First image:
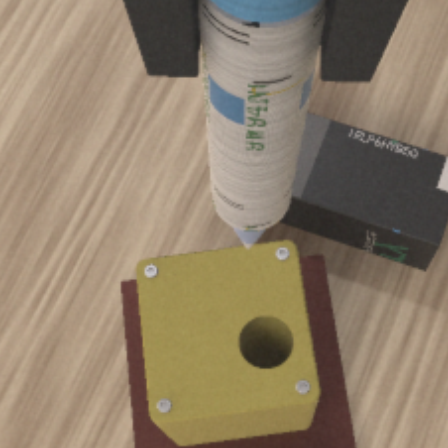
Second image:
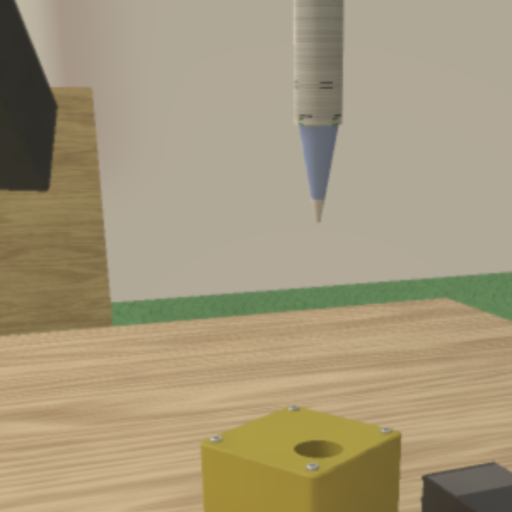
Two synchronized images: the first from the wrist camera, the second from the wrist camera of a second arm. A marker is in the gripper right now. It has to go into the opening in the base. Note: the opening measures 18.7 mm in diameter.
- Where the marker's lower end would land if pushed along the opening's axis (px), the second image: (317,445)
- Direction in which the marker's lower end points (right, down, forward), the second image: [0.00, 0.90, 0.44]
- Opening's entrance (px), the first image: (266,342)
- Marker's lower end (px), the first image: (248,245)
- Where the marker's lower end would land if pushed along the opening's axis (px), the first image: (256,334)
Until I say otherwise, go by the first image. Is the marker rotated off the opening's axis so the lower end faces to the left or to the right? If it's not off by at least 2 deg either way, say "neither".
Left
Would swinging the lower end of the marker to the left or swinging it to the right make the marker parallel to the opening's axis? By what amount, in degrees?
Right, 3 deg
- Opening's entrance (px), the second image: (318,448)
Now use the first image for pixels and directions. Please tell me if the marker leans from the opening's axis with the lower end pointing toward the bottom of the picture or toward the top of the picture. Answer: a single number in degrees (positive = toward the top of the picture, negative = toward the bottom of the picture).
3
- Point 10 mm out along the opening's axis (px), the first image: (265,334)
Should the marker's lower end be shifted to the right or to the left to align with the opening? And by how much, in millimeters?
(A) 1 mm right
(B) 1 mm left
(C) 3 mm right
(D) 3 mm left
C
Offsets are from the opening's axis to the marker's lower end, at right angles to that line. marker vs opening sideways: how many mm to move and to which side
3 mm, right
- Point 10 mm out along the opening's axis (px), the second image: (318,423)
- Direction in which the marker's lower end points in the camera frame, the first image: [-0.03, 0.24, 0.97]
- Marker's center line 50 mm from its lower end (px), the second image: (318,61)
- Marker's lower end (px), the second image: (318,222)
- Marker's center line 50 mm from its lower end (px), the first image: (253,152)
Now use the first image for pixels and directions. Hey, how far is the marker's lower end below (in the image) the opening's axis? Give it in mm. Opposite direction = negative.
-3
